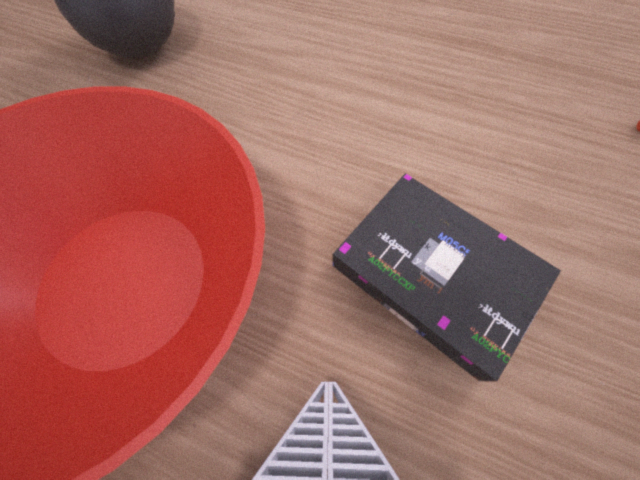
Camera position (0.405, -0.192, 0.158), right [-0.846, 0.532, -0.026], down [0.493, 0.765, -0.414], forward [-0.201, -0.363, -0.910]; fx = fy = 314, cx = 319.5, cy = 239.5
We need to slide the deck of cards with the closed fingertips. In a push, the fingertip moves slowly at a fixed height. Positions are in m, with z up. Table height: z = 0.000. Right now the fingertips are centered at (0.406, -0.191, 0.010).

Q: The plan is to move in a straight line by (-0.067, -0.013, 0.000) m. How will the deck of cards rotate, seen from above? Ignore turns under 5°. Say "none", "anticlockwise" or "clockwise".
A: none
